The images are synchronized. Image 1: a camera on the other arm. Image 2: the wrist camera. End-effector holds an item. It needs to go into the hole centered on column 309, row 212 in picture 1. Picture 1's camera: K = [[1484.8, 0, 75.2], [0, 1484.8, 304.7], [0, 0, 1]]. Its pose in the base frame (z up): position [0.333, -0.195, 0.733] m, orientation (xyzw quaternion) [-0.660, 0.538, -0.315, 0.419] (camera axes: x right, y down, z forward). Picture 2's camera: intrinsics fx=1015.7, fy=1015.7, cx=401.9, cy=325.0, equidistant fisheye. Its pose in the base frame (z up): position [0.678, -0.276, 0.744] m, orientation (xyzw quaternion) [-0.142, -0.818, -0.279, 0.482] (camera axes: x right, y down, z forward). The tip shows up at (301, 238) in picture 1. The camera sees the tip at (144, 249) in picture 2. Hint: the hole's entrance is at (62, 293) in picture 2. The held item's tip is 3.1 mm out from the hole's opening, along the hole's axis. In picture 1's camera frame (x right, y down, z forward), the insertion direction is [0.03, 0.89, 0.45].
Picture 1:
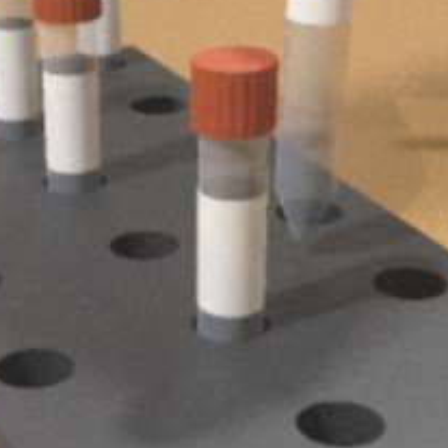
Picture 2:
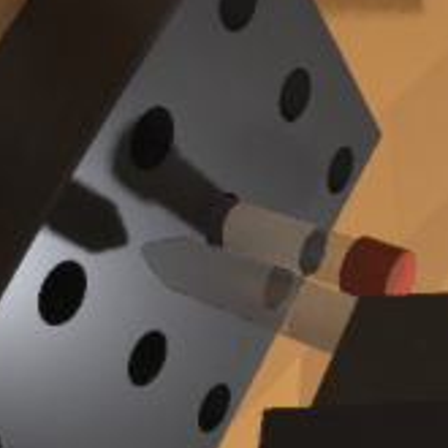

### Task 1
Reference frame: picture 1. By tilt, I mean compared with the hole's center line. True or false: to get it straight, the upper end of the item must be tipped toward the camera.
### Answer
True

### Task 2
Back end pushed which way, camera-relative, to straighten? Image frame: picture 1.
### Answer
Toward the camera.

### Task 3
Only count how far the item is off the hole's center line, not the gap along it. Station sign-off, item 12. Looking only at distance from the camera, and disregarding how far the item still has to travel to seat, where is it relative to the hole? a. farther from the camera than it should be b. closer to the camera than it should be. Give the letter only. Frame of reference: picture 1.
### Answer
b

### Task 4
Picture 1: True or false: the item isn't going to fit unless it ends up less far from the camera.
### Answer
False

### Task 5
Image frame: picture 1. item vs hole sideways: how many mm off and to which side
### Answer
1.2 mm, left

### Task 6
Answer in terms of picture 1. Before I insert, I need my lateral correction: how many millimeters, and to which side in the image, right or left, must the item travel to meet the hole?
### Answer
1.2 mm, right
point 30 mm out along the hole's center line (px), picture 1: (315, 51)
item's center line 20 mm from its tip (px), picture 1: (310, 125)
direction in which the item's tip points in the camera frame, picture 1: [-0.01, 0.91, 0.42]
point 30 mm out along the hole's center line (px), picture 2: (192, 350)
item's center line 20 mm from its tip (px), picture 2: (225, 280)
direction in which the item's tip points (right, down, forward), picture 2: [-0.84, -0.31, 0.43]
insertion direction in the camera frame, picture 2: [-0.87, -0.32, 0.38]
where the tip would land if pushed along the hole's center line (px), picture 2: (132, 244)
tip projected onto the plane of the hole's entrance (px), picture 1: (300, 255)
